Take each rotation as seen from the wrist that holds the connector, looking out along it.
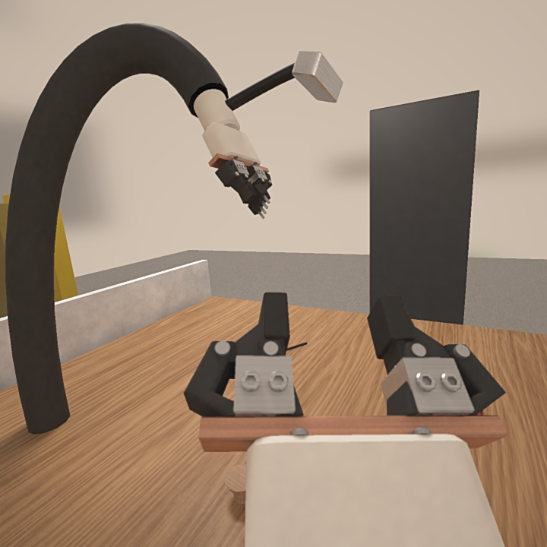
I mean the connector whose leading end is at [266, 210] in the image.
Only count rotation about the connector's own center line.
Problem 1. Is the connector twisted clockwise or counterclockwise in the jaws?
Clockwise
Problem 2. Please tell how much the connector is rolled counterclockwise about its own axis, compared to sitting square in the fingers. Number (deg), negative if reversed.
-26
